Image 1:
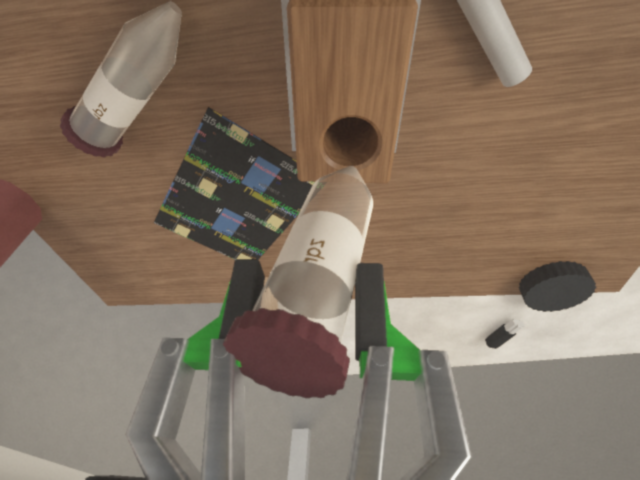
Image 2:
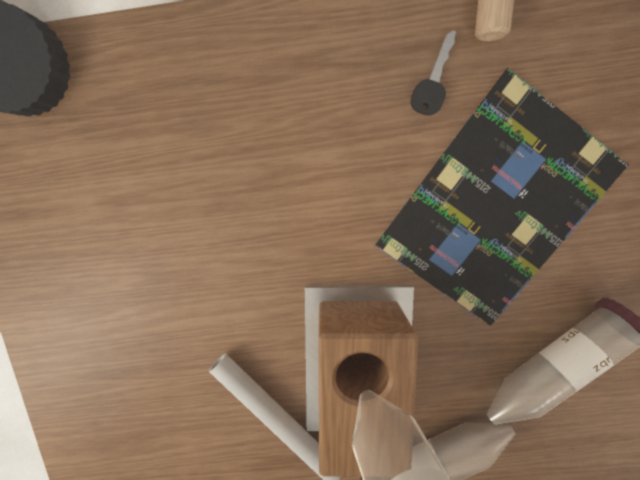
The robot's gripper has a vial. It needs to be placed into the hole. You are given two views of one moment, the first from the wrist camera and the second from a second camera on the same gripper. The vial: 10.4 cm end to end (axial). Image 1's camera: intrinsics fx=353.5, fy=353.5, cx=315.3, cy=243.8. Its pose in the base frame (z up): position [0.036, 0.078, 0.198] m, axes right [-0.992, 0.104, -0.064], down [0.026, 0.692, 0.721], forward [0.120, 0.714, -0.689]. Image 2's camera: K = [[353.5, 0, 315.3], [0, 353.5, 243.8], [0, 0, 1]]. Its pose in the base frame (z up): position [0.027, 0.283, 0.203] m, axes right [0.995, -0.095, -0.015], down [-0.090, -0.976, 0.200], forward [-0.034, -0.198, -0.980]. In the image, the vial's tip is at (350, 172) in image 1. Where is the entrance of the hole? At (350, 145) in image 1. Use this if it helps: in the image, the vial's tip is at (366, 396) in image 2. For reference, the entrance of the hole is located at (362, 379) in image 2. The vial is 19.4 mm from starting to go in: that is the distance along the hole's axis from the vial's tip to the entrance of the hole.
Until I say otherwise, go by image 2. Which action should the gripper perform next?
Swing the vial's tail end 9.6 degrees left and 6.3 degrees toward the camera, pivoting on its tip. Move the vial 3 mm away from the camera. Then push it straight in.
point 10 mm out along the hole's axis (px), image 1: (350, 155)
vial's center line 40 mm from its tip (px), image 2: (400, 470)
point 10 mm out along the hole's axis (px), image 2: (364, 390)
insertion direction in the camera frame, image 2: [0.02, -0.20, 0.98]
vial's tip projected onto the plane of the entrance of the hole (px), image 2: (362, 373)
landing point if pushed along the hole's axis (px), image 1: (350, 150)
